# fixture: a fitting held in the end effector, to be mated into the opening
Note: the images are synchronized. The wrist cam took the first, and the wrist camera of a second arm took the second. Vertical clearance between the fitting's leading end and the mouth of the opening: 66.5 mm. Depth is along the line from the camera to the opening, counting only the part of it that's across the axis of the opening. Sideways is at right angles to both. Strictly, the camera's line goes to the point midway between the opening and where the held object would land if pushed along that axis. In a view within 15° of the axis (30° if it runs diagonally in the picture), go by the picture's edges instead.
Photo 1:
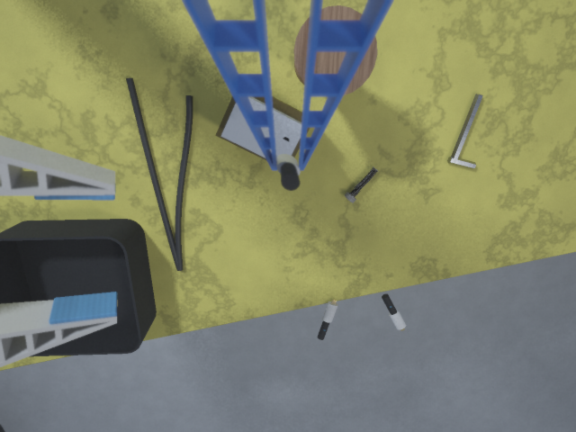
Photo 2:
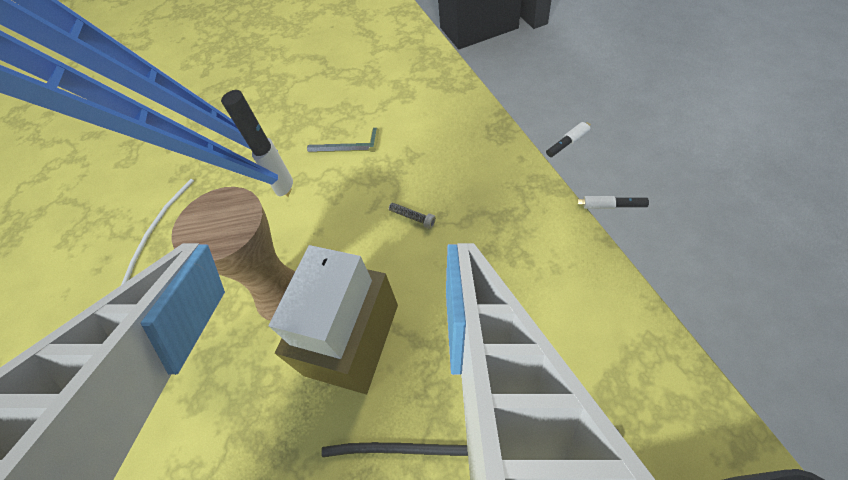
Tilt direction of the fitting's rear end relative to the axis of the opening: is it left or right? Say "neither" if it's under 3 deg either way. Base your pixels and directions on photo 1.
neither
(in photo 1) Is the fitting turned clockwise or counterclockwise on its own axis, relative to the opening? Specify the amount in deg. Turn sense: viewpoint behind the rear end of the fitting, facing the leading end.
Unclear from this view: somewhere between 6.0 deg clockwise and 27.0 deg counterclockwise. A closer look or another angle would help.
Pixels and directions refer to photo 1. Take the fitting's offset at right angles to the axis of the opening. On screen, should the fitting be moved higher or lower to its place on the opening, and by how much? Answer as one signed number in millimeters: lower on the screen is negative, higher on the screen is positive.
+3.4 mm
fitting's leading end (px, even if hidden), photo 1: [286, 159]
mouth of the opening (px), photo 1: [286, 139]
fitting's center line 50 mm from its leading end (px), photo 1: [290, 179]
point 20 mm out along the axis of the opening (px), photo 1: [287, 142]
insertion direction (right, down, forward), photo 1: [-0.03, -0.31, 0.95]
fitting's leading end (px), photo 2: [288, 193]
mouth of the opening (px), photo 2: [324, 261]
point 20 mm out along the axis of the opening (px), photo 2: [313, 244]
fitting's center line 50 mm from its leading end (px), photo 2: [237, 107]
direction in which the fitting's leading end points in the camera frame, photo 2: [0.11, 0.54, 0.84]
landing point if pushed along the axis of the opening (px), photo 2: [330, 263]
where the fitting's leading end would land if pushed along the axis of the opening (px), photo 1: [284, 143]
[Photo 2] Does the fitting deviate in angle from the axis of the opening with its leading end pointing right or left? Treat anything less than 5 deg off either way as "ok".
ok
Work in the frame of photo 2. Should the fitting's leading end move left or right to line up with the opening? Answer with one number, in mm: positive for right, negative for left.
-2.5
